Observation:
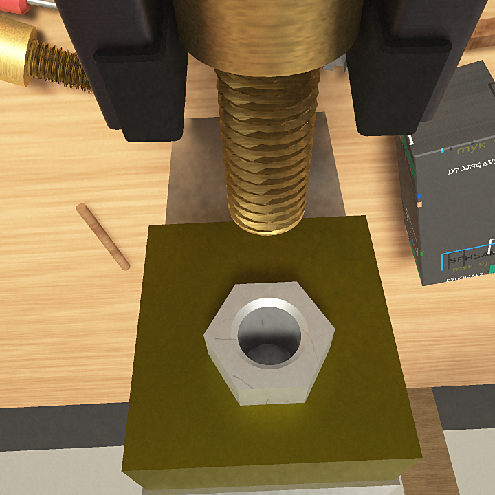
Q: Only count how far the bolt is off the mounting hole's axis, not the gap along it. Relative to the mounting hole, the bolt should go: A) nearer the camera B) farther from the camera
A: A
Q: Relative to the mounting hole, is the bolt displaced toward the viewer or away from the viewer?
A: Away from the viewer
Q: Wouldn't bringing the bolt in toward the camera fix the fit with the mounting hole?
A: Yes
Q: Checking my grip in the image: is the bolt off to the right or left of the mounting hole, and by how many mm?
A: Left, 0.8 mm
